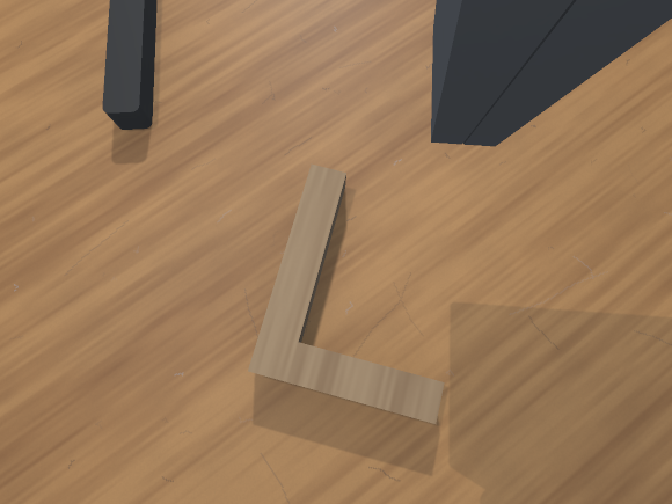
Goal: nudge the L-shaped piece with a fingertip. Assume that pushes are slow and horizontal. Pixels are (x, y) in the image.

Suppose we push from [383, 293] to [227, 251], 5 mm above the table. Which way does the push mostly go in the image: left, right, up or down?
left

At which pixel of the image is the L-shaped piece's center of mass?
[325, 312]

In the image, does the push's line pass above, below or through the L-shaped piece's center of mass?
Above it

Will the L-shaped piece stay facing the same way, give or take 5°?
No.
